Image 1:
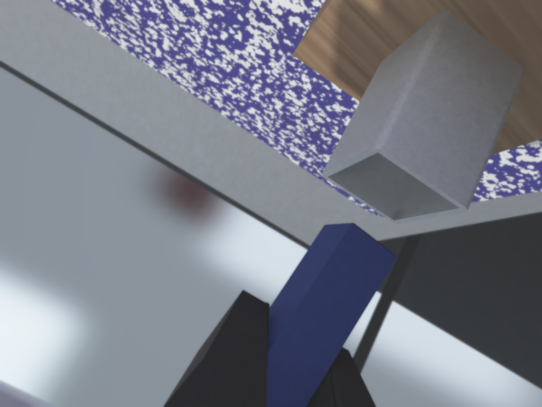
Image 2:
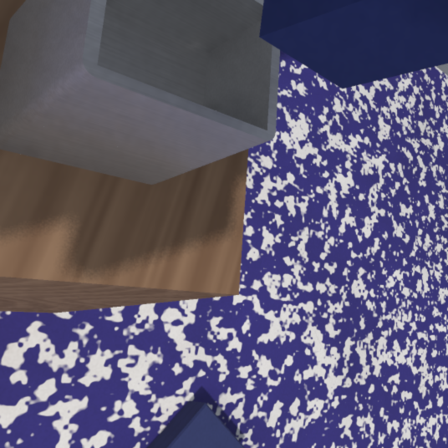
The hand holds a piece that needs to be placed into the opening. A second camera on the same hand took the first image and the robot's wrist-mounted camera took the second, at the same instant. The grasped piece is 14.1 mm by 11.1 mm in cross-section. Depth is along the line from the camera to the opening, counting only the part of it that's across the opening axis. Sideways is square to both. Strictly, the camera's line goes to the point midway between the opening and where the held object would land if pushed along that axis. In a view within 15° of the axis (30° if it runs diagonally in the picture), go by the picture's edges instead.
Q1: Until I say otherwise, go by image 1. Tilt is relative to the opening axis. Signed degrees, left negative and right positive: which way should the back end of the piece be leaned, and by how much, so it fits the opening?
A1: +7°
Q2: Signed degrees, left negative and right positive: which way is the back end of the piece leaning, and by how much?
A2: -7°
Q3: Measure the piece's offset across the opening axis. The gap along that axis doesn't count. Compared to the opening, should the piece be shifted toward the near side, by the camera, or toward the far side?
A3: Toward the near side, 10 mm.
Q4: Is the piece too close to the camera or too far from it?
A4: Too far
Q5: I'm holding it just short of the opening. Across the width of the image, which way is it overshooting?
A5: To the left.
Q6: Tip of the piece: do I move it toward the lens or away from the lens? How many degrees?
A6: Away from the lens, 3°
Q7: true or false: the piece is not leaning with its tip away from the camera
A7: true
